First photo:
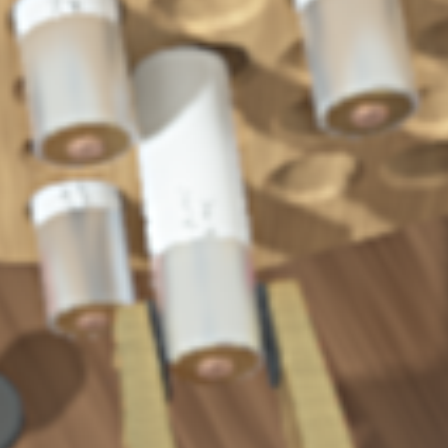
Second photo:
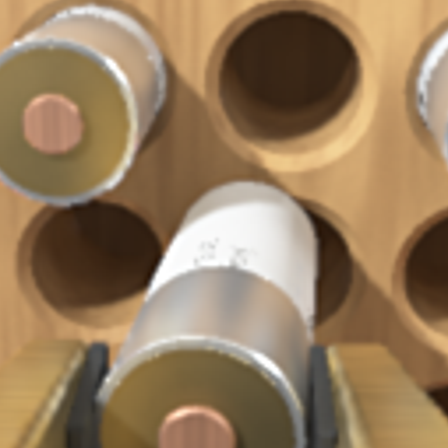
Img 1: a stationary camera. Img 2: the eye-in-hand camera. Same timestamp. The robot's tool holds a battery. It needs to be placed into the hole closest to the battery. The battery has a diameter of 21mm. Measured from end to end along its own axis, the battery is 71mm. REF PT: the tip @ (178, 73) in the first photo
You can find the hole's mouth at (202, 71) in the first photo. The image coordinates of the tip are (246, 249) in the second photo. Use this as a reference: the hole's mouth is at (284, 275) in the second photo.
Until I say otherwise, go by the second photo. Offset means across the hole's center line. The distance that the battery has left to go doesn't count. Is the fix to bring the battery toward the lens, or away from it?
Away from the lens, 5 mm.

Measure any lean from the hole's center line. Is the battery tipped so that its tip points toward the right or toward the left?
Its tip points toward the right.

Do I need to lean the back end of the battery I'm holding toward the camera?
No.

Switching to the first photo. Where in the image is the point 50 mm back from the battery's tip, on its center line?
(204, 278)

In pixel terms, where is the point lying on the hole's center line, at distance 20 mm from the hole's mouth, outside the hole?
(216, 152)

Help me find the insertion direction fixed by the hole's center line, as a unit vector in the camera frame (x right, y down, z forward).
[-0.16, -0.94, 0.31]

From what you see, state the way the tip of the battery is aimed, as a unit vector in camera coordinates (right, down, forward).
[-0.12, -0.93, 0.35]

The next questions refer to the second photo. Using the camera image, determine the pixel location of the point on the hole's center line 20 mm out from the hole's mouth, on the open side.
(283, 321)

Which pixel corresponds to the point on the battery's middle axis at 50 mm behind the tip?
(216, 365)

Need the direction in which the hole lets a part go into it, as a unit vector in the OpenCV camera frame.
[0.05, -0.37, 0.93]

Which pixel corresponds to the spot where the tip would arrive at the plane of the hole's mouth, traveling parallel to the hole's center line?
(247, 244)

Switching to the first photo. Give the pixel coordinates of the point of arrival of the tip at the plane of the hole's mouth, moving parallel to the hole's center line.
(176, 63)

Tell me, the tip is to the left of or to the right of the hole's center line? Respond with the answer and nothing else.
left
